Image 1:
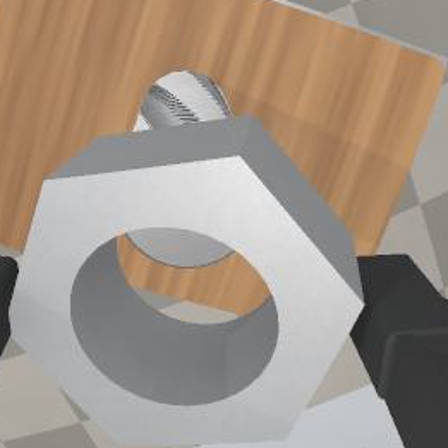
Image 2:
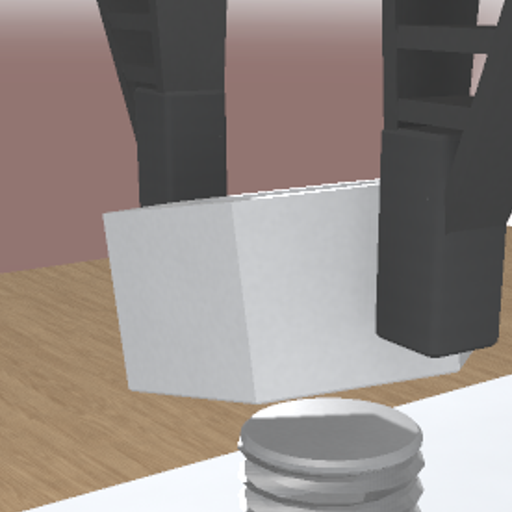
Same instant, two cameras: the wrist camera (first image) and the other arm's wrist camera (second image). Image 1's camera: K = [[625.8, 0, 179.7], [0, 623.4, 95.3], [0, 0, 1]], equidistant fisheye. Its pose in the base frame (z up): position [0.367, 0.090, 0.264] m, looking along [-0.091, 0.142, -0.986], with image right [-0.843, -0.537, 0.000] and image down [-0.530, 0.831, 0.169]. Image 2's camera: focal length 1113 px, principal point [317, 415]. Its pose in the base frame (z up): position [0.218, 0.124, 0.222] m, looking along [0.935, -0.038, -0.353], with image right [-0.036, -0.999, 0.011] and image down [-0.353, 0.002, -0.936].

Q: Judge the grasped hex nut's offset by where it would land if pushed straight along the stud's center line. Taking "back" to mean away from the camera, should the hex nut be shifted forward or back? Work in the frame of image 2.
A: back
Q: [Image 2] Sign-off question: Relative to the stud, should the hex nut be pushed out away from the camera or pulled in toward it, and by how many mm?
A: Out away from the camera, 3.5 mm
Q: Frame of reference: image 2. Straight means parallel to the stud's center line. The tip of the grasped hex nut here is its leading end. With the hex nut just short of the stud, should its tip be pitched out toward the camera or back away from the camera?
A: Back away from the camera
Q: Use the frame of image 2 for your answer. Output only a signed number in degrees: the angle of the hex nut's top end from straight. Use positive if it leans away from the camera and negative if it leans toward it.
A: 8
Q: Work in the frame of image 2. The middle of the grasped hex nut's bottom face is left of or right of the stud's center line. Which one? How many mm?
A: Left, 2.3 mm
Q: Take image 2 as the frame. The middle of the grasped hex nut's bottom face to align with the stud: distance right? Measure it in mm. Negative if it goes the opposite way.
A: +2.3
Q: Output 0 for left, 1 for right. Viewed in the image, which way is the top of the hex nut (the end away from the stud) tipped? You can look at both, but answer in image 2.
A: 0
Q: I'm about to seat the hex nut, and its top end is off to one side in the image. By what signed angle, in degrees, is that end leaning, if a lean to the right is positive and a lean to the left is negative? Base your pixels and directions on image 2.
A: -7°
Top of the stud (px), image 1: [187, 204]
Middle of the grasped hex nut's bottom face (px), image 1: [198, 251]
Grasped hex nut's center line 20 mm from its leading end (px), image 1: [171, 322]
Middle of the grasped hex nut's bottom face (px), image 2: [313, 363]
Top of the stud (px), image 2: [331, 427]
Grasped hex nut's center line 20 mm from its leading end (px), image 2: [294, 194]
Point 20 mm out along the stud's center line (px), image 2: [334, 271]
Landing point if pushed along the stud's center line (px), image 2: [313, 437]
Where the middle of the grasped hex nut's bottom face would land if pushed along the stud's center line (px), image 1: [197, 227]
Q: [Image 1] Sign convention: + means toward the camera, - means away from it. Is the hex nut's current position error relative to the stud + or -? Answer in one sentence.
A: The error is -.
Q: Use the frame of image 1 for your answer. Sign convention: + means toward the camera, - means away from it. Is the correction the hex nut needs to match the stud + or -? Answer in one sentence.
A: The correction is +.
